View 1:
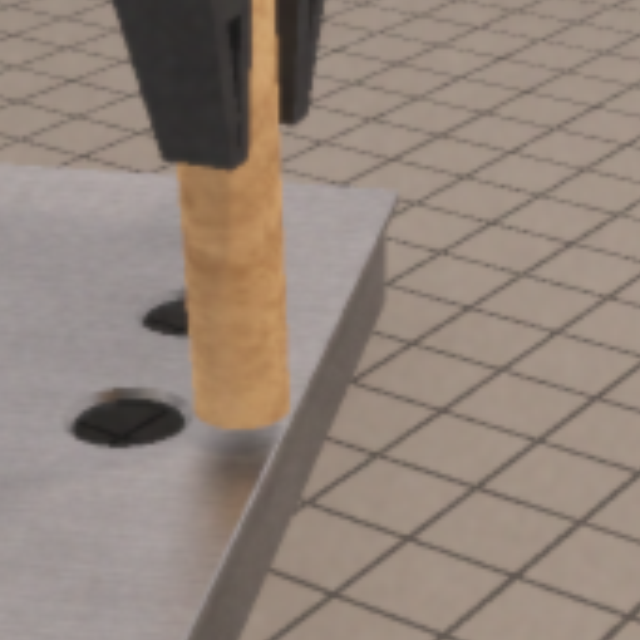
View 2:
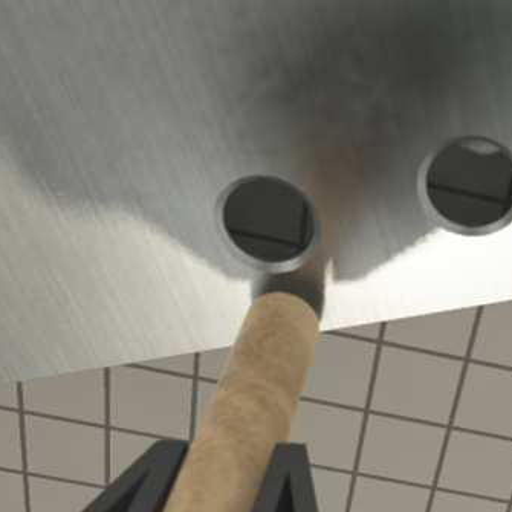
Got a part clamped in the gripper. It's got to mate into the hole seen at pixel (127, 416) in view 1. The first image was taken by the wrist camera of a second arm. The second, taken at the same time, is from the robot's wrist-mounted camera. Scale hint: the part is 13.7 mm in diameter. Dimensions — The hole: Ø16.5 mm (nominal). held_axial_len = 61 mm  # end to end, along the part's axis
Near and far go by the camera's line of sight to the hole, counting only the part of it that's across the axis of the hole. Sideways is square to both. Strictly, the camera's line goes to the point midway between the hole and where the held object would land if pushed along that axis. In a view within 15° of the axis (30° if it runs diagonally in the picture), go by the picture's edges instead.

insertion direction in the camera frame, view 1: [-0.01, 0.81, 0.59]
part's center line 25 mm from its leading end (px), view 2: [254, 404]
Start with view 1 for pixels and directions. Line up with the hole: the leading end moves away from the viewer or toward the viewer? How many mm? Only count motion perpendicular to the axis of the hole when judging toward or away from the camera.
7.6 mm away
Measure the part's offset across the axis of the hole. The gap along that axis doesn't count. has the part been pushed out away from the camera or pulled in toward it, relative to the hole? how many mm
pulled in toward the camera, 7.6 mm
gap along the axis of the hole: 4.3 mm
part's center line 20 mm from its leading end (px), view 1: [235, 275]
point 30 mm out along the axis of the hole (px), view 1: [109, 219]
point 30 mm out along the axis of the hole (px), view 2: [228, 313]
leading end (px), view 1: [242, 407]
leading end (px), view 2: [282, 324]
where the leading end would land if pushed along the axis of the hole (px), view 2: [287, 312]
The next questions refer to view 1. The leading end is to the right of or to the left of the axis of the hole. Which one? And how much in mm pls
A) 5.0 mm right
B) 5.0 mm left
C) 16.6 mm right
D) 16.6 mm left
C
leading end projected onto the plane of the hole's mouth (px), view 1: [244, 433]
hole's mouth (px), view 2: [267, 225]
